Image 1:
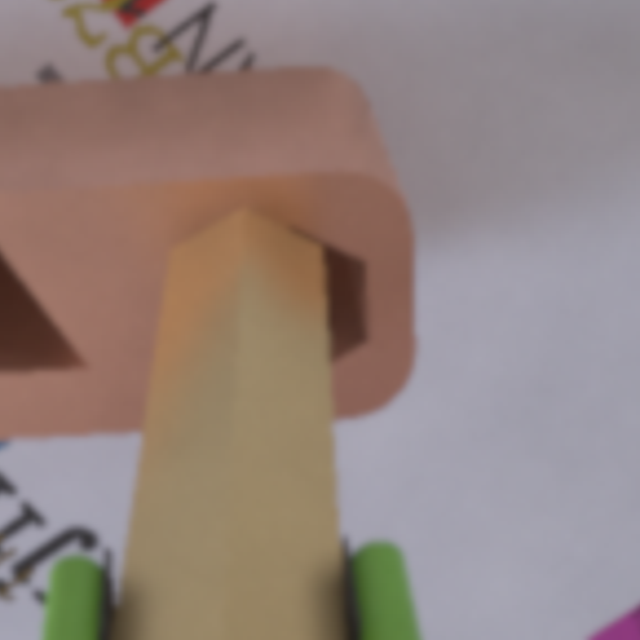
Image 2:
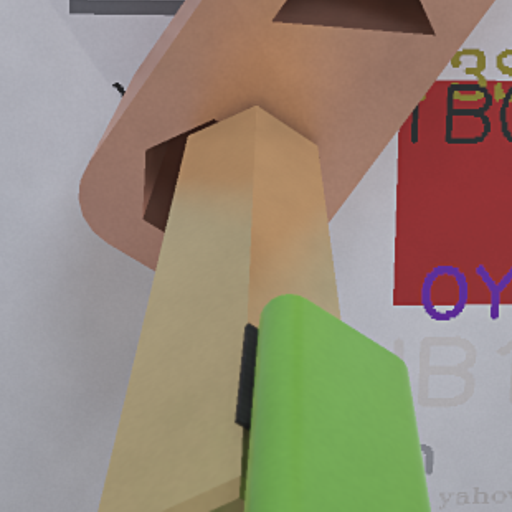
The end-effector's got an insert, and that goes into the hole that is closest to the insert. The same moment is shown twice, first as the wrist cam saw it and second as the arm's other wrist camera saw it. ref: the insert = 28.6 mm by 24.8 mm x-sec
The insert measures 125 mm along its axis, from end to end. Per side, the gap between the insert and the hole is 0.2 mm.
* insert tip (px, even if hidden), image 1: (247, 285)
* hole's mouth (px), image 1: (292, 306)
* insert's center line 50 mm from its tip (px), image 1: (242, 427)
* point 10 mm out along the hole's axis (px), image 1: (296, 331)
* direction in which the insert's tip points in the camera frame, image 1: [0.07, -0.36, 0.93]
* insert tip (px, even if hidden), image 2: (250, 174)
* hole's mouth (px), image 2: (209, 189)
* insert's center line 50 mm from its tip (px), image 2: (244, 279)
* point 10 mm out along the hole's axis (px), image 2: (205, 209)
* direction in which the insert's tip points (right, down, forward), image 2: [-0.12, -0.23, 0.97]
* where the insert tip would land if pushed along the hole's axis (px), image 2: (250, 172)
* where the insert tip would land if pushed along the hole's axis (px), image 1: (247, 283)

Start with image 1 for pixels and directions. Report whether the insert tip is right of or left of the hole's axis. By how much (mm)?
left, 7 mm

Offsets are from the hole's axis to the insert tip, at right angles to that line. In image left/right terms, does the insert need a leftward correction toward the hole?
No

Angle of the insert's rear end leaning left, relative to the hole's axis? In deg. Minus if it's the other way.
3

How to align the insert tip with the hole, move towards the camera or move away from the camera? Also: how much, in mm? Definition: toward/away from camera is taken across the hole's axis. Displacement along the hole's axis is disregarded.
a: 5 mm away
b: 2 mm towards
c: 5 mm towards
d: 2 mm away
a

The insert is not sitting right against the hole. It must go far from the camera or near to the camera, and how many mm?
Far from the camera, by 5 mm.

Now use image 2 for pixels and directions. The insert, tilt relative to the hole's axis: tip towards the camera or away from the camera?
away

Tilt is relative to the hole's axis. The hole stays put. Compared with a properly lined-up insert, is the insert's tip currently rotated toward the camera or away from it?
The tip is rotated 3° away from the camera.
